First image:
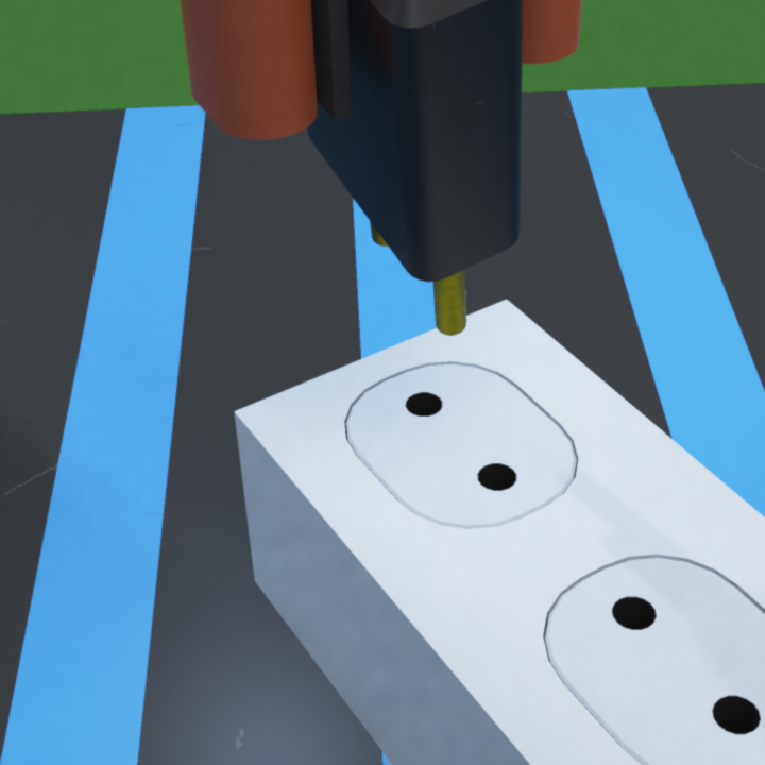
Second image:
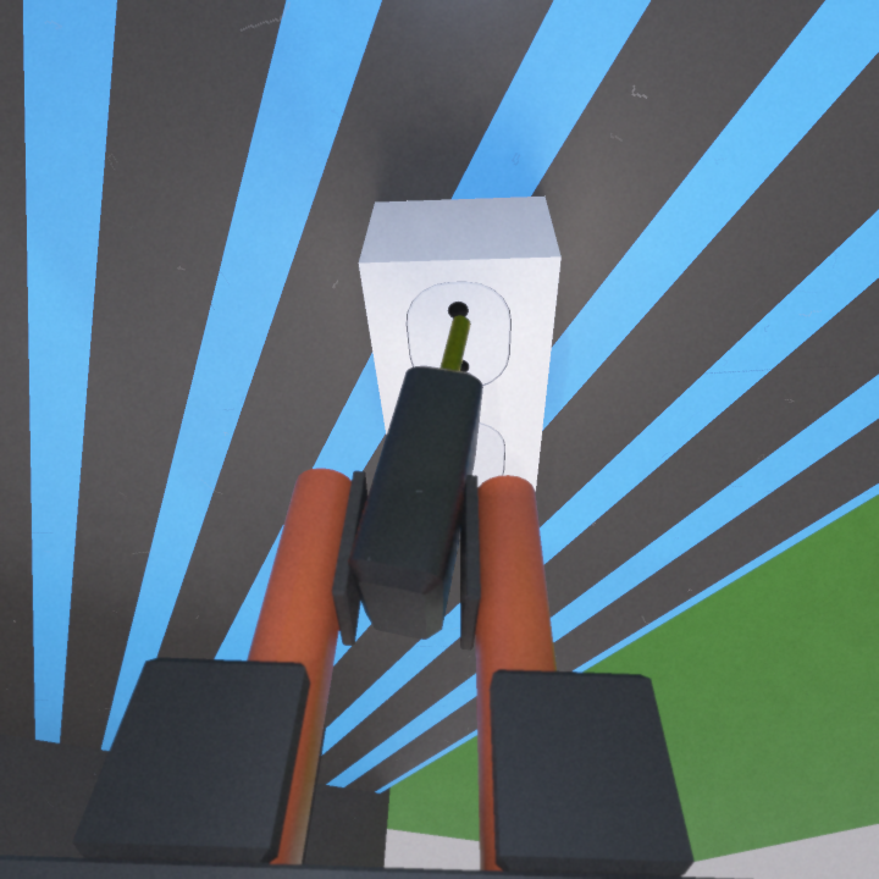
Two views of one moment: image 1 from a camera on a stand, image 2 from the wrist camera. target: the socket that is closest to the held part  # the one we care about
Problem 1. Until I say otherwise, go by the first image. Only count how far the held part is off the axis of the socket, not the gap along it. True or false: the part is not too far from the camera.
False
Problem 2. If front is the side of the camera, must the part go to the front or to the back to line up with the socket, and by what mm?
To the front, 10 mm.
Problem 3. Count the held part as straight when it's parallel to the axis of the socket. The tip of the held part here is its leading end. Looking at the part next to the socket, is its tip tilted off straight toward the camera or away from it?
Its tip is tilted off away from the camera.
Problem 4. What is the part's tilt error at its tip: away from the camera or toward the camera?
The tip is off by 15.2° away from the camera.
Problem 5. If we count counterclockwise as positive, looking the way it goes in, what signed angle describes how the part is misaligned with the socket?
-4.4°
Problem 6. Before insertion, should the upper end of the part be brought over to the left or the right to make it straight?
right
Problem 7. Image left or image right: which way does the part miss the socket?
Image left
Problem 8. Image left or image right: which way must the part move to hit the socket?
Image right
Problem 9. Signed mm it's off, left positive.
6 mm
